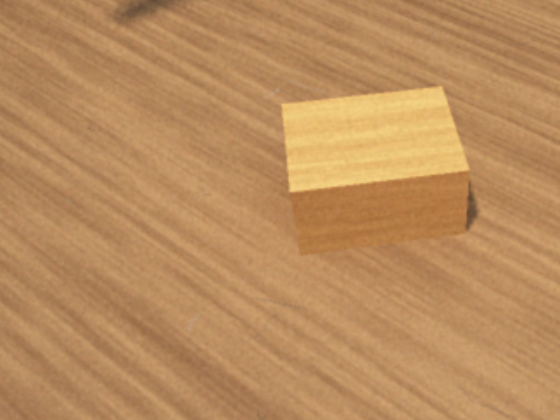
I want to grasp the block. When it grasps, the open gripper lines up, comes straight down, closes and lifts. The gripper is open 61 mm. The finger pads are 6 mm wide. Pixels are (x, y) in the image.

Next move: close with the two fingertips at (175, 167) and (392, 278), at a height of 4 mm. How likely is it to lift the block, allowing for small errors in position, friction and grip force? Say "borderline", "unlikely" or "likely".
unlikely
